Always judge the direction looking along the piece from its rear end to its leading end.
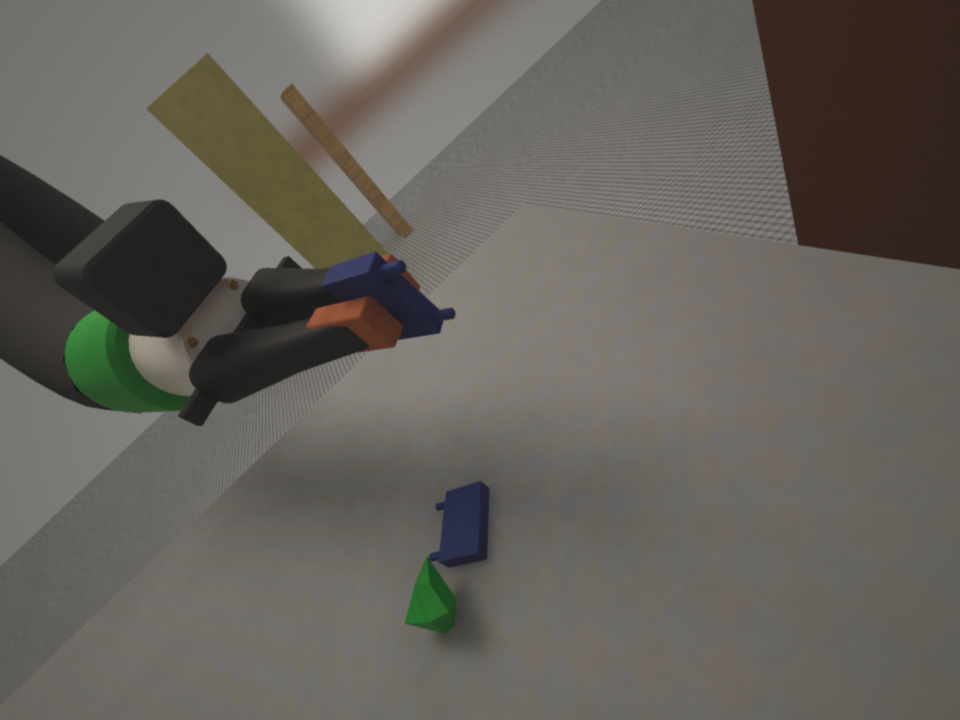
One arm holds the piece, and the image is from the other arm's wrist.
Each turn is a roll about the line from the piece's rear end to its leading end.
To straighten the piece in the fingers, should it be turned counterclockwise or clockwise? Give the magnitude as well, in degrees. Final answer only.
6° counterclockwise
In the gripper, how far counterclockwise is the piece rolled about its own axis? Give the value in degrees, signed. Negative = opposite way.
-6
